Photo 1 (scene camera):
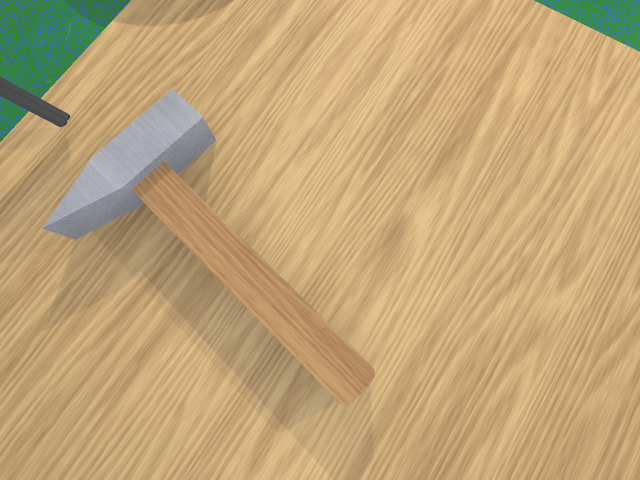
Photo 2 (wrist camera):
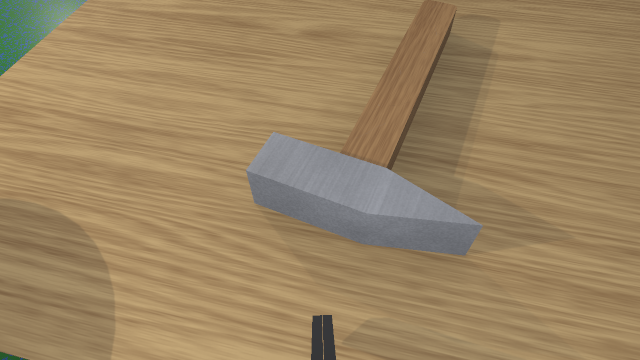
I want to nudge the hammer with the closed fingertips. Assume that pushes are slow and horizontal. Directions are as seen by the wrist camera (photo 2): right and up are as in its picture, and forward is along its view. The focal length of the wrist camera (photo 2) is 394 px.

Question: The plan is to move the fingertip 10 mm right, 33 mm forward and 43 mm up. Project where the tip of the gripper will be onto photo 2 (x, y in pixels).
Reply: (346, 199)

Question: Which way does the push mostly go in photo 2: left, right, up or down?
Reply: up

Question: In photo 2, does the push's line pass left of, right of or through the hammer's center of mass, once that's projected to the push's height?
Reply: Through it

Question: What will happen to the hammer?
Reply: It slides along with almost no turn.

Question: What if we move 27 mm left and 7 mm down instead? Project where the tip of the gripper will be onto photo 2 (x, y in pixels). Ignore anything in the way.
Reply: (244, 347)

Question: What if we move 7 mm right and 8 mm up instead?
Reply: (343, 306)

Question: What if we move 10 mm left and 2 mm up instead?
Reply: (294, 322)

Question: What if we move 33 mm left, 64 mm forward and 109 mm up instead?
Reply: (256, 66)
